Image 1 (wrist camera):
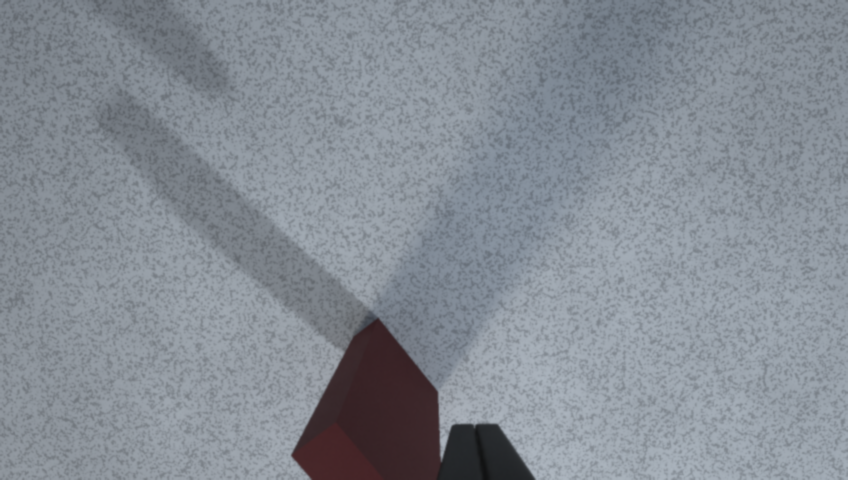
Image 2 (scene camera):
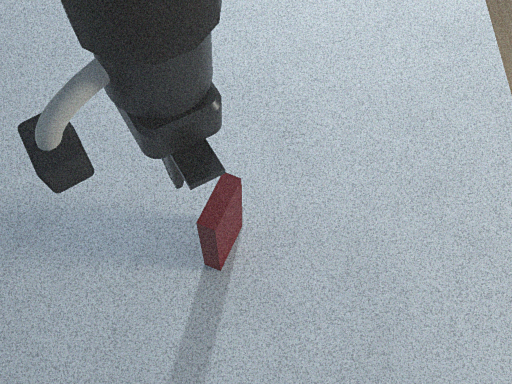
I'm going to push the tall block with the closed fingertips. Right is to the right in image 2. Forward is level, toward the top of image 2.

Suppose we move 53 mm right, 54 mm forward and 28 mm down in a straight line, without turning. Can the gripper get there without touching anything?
Yes
